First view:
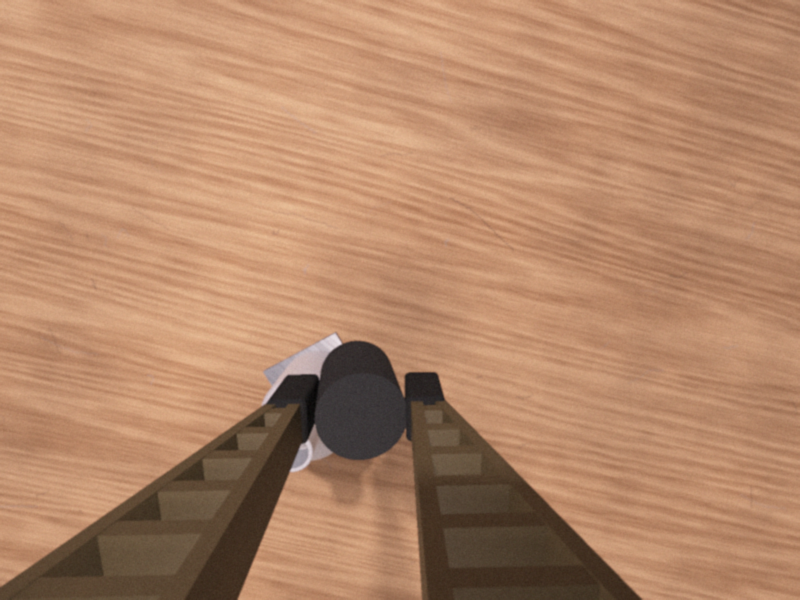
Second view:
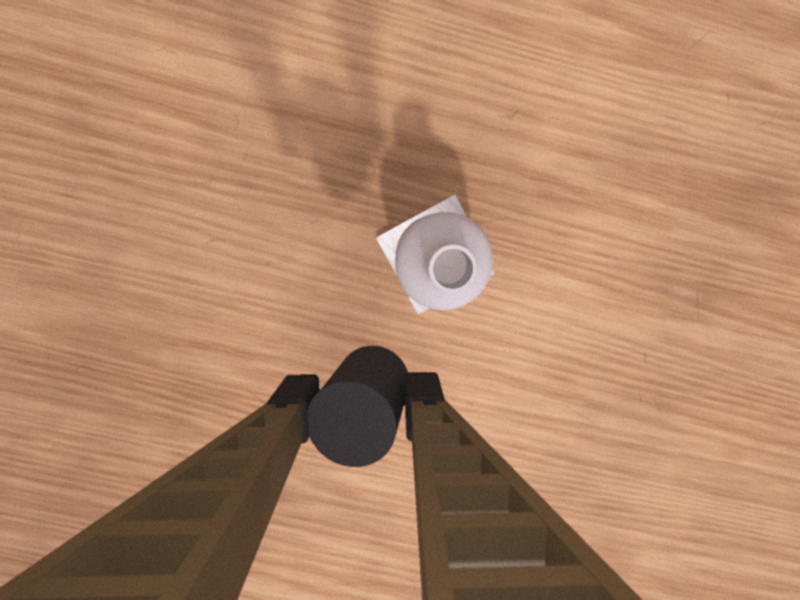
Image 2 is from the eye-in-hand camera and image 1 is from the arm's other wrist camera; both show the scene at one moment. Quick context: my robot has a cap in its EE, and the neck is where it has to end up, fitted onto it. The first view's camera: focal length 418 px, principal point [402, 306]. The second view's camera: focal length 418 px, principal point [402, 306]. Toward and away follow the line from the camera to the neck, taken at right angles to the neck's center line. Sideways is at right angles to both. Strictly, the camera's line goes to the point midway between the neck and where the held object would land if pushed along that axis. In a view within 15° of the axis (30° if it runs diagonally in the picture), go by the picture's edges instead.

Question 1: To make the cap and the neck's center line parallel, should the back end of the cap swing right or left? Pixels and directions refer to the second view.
right
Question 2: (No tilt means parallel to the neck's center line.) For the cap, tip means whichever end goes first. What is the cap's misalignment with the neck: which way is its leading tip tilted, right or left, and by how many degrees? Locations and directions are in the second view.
Right, 8 degrees
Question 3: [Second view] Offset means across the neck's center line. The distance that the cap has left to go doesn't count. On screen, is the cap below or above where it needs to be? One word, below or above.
below
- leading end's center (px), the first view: [356, 375]
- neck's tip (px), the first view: [289, 452]
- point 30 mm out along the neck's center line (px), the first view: [260, 513]
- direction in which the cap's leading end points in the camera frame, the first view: [-0.15, -0.18, 0.97]
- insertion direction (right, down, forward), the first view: [-0.01, -0.19, 0.98]
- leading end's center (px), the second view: [374, 379]
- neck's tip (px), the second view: [453, 269]
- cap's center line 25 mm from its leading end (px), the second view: [353, 419]
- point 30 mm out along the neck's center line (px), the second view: [470, 282]
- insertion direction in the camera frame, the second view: [-0.01, -0.19, 0.98]
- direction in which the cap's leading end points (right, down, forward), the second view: [0.12, -0.20, 0.97]
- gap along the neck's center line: 11.5 mm
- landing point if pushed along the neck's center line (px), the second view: [376, 366]
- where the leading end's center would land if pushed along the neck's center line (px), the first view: [360, 362]
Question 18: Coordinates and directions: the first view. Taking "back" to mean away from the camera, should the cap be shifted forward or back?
back
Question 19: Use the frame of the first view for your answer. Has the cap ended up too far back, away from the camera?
No
